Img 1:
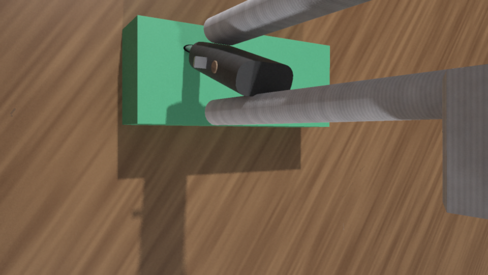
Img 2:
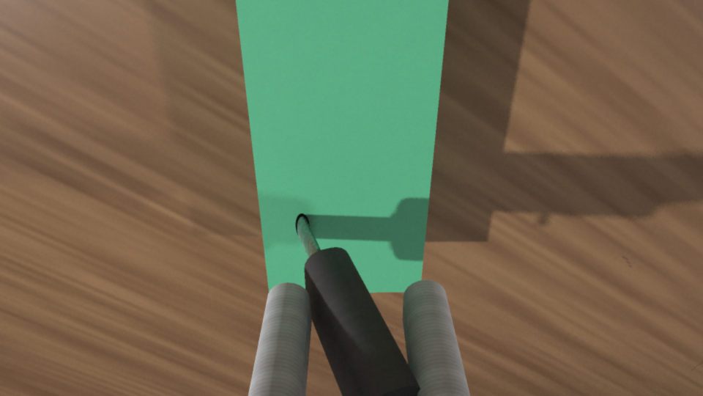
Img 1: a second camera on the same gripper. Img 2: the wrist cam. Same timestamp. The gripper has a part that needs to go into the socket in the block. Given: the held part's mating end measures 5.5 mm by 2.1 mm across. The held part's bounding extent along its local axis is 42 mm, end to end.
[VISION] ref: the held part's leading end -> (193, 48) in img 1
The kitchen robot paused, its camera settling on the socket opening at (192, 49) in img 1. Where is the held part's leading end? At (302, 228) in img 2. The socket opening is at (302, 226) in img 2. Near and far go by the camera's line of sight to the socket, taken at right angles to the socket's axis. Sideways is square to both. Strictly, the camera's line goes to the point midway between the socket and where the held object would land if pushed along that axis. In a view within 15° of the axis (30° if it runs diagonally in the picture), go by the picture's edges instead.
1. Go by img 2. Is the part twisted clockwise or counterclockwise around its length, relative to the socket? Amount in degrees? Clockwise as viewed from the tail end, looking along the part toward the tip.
0°
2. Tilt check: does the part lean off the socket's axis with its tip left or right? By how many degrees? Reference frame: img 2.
left, 19°
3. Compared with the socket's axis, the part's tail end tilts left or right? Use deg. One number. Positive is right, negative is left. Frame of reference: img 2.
+19
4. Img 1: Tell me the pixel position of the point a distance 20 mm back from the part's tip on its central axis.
(221, 61)
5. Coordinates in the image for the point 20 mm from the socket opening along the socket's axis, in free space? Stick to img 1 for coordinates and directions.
(223, 34)
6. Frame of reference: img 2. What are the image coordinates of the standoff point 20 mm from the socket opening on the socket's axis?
(293, 306)
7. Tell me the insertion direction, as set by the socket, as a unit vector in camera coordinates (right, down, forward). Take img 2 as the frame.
[0.00, -0.57, 0.82]
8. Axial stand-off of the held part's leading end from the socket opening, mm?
0.5 mm
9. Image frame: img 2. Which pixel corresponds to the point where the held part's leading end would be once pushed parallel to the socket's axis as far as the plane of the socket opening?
(302, 226)
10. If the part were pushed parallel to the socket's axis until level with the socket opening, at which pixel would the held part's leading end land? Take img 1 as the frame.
(192, 49)
